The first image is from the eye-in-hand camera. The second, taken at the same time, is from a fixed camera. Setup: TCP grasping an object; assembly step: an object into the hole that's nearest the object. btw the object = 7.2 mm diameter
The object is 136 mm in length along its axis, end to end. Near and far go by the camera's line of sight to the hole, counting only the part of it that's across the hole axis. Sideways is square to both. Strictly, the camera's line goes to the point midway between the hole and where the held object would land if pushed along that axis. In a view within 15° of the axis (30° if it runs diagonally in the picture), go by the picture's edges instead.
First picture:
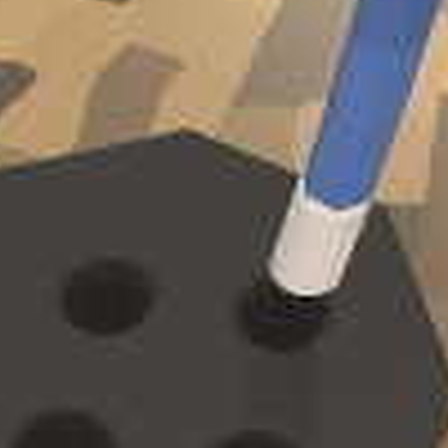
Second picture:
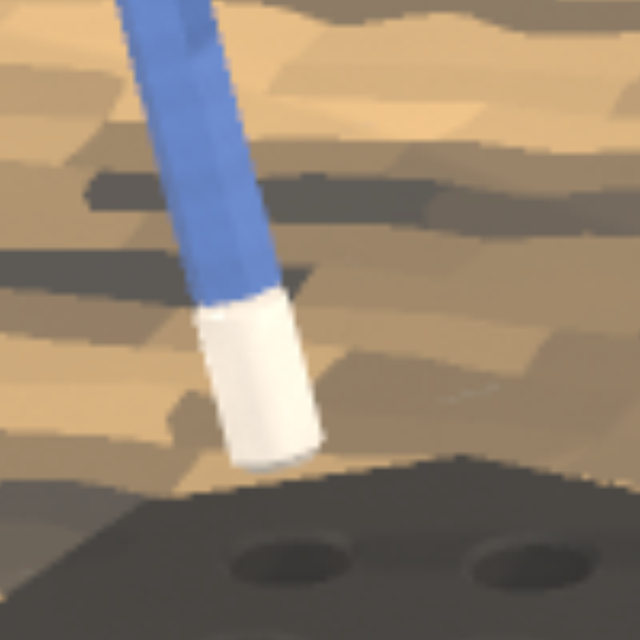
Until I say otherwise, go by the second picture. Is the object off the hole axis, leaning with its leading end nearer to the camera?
Yes

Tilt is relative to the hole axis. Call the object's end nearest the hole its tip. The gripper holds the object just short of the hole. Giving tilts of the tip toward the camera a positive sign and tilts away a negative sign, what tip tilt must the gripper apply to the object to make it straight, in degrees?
-10.1°

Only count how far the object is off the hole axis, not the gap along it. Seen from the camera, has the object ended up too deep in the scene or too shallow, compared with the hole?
Too deep

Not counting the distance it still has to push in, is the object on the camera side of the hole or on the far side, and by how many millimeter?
On the far side, 1.5 mm.

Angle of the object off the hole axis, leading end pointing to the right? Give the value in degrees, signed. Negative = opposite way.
10.3

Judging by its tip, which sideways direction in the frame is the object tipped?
Right
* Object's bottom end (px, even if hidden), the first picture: (303, 274)
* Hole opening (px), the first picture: (283, 309)
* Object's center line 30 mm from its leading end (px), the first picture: (382, 52)
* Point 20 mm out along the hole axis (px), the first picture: (298, 216)
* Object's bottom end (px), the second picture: (280, 461)
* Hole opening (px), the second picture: (290, 556)
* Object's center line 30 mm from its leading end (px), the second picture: (184, 85)
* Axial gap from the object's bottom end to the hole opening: 7.2 mm
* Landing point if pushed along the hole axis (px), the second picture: (286, 548)
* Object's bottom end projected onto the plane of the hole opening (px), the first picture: (297, 305)
